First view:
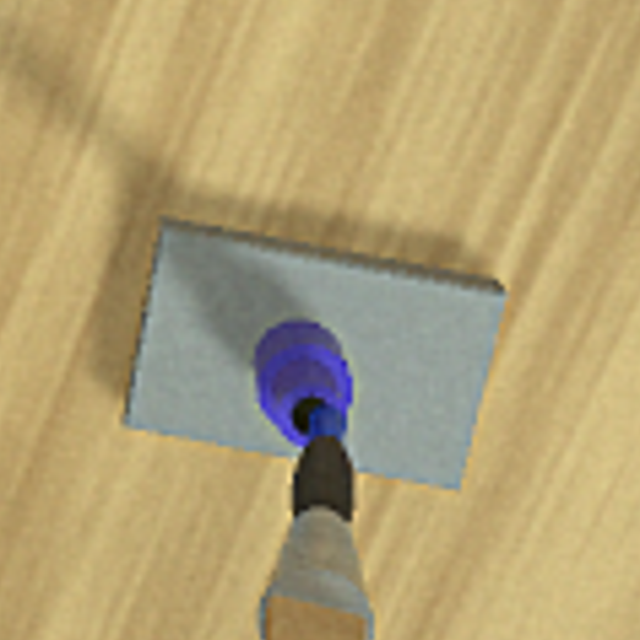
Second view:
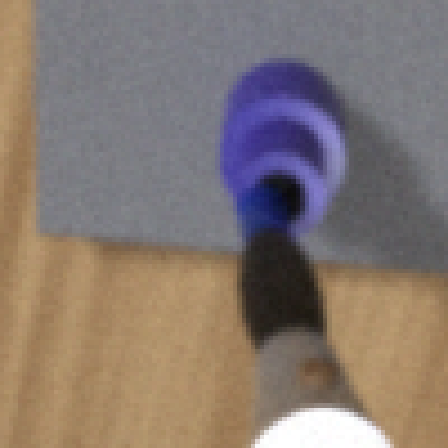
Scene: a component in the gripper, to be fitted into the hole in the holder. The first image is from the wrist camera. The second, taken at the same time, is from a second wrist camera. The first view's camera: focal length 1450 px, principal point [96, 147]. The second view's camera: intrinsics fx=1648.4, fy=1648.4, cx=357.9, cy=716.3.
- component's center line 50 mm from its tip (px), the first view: [315, 613]
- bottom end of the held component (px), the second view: [260, 208]
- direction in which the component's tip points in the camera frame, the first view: [0.18, -0.18, 0.97]
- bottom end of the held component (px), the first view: [327, 421]
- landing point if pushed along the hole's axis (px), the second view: [261, 200]
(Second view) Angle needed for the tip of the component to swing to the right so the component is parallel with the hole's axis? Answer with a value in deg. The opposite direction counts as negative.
+7
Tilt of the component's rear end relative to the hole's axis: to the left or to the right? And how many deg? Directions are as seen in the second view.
right, 7°
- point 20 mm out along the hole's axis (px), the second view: [274, 286]
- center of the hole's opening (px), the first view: [311, 416]
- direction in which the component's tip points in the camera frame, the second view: [-0.13, -0.62, 0.77]
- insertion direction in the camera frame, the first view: [0.06, -0.18, 0.98]
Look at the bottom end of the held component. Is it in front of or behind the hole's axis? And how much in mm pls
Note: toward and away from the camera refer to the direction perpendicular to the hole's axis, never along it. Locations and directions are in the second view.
behind, 0.4 mm
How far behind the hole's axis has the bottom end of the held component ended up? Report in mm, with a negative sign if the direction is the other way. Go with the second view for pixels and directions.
+0.4
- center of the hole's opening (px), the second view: [279, 198]
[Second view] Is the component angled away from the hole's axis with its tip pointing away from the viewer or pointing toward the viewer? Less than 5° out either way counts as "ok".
ok
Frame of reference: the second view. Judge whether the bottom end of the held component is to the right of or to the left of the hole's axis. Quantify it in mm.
left, 1.8 mm
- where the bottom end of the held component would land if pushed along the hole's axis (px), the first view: [325, 416]
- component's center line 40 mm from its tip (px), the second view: [304, 403]
